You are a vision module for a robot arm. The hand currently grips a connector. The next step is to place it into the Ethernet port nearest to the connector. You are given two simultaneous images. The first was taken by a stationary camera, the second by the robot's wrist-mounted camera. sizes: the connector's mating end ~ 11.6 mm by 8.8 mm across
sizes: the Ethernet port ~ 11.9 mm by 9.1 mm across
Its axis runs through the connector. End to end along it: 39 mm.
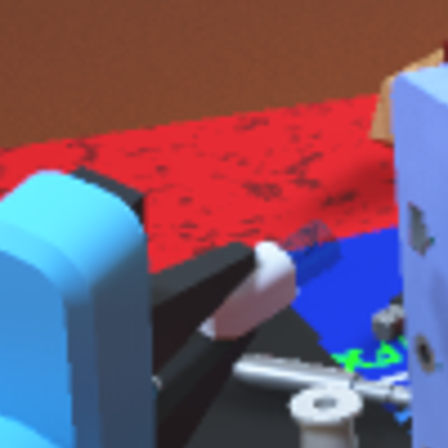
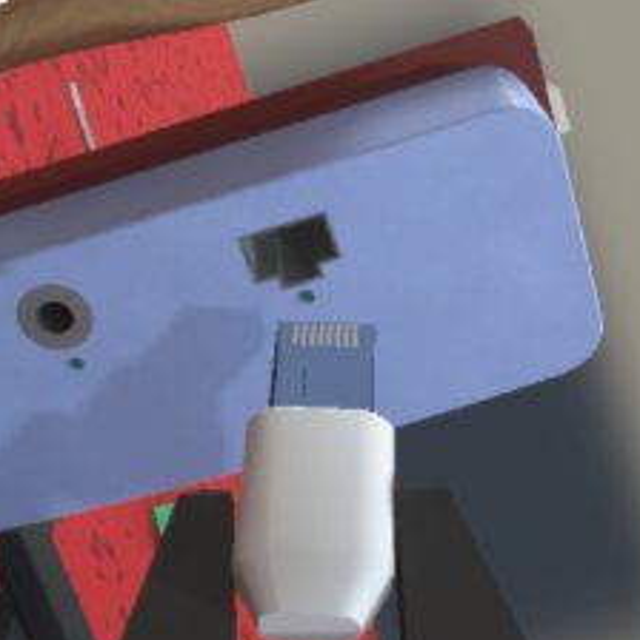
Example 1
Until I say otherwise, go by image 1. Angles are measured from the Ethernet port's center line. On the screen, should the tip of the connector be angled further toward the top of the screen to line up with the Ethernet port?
No
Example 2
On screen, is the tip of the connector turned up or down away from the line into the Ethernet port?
up
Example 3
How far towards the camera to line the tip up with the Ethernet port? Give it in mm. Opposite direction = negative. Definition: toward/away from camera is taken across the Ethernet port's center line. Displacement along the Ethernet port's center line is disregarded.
-1.5
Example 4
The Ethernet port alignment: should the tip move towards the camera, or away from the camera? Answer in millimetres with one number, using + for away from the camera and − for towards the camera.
1.5
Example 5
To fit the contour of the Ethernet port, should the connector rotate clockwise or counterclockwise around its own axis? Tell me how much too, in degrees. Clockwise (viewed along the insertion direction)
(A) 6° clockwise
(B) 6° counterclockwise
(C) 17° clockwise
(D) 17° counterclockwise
D
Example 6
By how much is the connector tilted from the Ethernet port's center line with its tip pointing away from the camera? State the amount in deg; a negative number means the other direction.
6
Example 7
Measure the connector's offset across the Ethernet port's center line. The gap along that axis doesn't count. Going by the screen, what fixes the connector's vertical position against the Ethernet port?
Bring it lower
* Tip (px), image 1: (327, 241)
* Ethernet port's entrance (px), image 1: (417, 229)
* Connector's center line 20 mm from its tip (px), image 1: (265, 280)
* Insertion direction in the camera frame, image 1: [0.81, -0.26, 0.53]
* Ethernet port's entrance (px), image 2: (289, 248)
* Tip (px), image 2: (326, 339)
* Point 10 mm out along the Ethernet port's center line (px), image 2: (293, 283)
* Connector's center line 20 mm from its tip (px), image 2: (318, 474)
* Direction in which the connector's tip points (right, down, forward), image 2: [0.01, -0.57, 0.82]
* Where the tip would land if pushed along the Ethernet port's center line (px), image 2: (311, 241)
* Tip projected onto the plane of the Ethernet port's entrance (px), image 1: (416, 218)
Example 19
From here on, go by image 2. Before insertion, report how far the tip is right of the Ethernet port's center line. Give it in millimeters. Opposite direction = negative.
3.1
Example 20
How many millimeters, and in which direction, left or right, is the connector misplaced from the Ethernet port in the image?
3.1 mm, right
